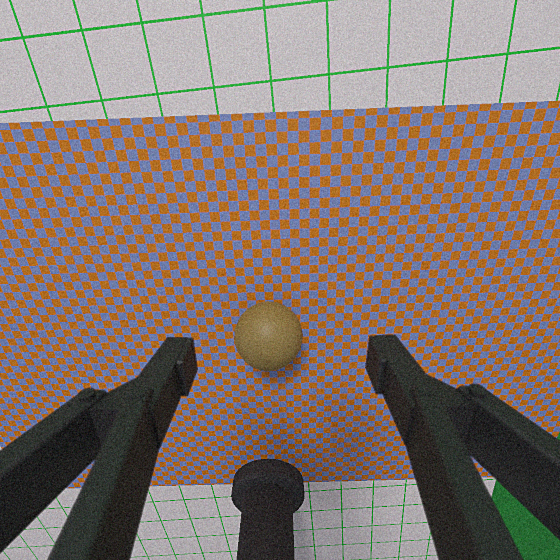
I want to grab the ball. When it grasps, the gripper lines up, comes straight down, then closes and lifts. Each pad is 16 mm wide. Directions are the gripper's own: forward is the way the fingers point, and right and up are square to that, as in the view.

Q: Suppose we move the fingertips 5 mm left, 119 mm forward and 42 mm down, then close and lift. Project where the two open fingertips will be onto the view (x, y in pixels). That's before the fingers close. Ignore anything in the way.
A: [232, 307] and [317, 306]

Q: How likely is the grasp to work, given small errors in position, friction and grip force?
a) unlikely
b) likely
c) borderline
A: a
